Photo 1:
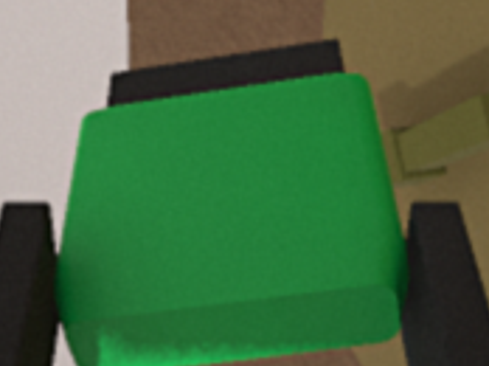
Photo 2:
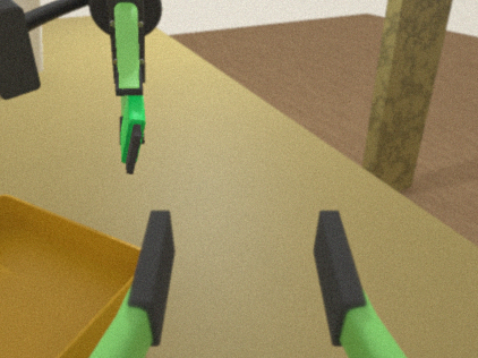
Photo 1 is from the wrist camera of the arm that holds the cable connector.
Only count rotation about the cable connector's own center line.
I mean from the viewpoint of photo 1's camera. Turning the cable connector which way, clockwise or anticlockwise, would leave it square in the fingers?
clockwise
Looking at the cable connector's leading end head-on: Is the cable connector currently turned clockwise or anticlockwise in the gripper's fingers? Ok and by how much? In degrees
11° clockwise
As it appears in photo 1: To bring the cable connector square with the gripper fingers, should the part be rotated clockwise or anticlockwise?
clockwise
